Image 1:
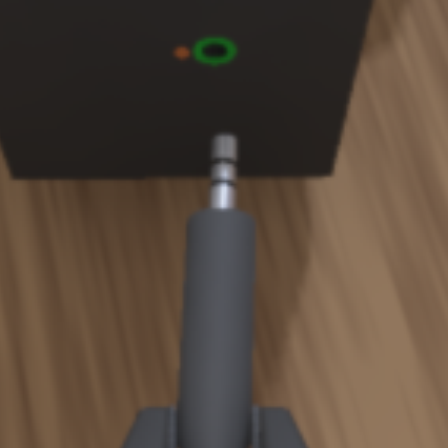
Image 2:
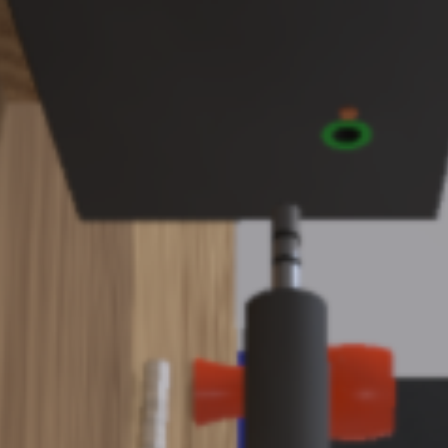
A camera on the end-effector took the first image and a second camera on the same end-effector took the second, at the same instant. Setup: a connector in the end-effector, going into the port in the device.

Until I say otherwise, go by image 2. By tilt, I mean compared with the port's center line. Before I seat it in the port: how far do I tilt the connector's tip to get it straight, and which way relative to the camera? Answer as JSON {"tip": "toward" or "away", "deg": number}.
{"tip": "toward", "deg": 3}
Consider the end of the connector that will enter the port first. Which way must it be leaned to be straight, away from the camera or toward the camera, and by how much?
Toward the camera, 3°
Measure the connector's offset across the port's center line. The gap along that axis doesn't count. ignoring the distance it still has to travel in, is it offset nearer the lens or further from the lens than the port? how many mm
further from the lens, 1 mm
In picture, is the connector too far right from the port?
No
